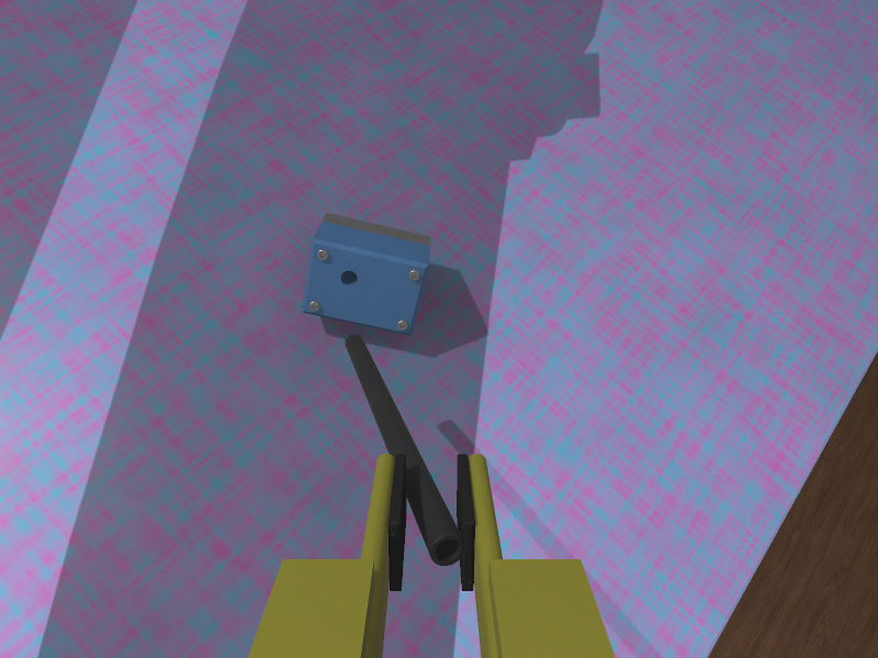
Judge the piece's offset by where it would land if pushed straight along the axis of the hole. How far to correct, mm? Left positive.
9.4 mm

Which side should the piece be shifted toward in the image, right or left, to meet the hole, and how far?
Left, 9.4 mm

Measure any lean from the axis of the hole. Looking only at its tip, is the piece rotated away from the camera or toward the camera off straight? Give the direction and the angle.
Away from the camera, 14°

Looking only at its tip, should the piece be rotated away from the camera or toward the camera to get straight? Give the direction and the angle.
Toward the camera, 14°

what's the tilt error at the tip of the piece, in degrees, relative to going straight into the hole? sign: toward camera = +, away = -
-14°

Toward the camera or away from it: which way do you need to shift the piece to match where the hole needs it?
Toward

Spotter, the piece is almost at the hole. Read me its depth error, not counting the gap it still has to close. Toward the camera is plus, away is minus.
-6.2 mm

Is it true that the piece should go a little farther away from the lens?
No

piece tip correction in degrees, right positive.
11

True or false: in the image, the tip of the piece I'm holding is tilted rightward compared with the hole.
False

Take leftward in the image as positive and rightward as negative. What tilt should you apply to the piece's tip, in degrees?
-11°
